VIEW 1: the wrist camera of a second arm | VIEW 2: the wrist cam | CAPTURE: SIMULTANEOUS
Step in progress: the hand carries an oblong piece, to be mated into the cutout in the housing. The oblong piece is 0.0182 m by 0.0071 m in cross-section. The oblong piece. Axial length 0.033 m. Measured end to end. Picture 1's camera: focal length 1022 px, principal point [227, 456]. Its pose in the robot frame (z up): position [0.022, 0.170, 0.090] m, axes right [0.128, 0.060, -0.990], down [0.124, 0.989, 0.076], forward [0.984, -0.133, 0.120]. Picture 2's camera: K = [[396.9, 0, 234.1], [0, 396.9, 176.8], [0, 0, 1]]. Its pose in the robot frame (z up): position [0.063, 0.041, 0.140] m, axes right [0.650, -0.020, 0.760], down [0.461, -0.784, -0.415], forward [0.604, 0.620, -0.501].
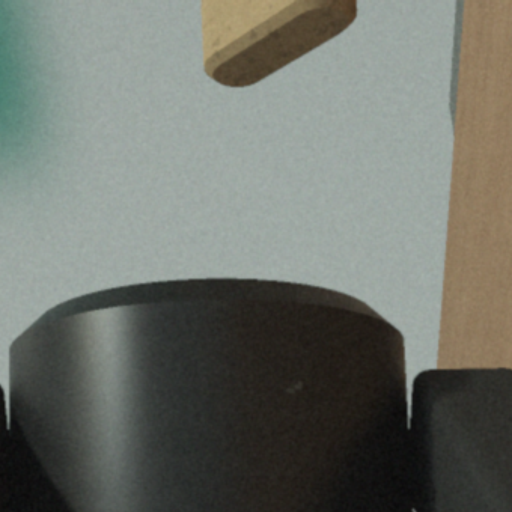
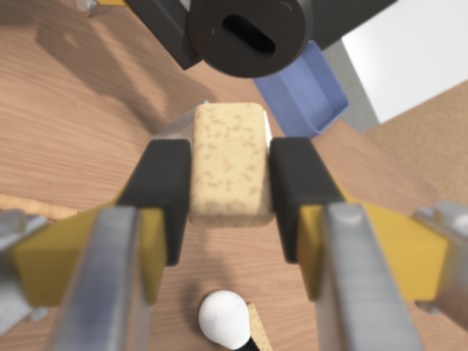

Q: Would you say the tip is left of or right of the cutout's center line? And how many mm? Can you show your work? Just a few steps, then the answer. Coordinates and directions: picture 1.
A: Tip at [277, 50], cutout at [221, 330]
Gap along the axis ≈ 27.4 mm
Pushed straight in, it lands at [288, 323]
Its miss has a component of 67.7 px right
Scale that way ≈ 10.51 px/mm
Offset = 67.7 / 10.51 = 6.4 mm
Final answer: 6.4 mm right
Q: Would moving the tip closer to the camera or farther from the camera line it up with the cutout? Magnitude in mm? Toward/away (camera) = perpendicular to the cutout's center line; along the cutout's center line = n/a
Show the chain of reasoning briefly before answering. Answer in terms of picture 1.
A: Picture 1: tip at [277, 50], cutout at [221, 330]
Picture 2: tip at [229, 111], cutout at [249, 38]
Let g be the gap along the axis, d the offset away from picture 1's camera, and s the offset to the right in picture 1
s ≈ 6.4 mm
In picture 1 it looks 27.0 mm out along the axis: 0.97 g - 0.25 d + 0.01 s = 27.0
In picture 2 it looks 17.7 mm out along the axis: 0.55 g + 0.62 d + 0.56 s = 17.7
Solving: g = 27.4 mm, d = -1.5 mm
Final answer: 1.5 mm farther
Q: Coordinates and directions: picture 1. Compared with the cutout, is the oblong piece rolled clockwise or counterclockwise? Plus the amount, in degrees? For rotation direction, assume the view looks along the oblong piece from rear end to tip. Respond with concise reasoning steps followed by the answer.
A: Across its tip, its midline runs from [221, 84] to [340, 12]
Matched to the cutout, that would run from [272, 92] to [284, 0]
So it's rolled about 41° counterclockwise
Final answer: 41° counterclockwise
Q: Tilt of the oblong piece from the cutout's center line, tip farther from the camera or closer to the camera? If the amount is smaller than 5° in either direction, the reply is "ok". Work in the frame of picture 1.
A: ok
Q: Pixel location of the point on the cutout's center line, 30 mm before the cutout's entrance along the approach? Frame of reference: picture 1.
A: [211, 37]
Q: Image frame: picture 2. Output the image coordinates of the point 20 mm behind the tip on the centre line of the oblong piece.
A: [230, 171]
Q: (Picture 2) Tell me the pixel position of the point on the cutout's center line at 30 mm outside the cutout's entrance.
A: [251, 108]
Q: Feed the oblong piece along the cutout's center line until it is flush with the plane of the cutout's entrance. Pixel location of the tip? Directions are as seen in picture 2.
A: [230, 48]
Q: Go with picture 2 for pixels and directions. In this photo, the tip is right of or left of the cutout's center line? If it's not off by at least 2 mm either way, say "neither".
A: Left
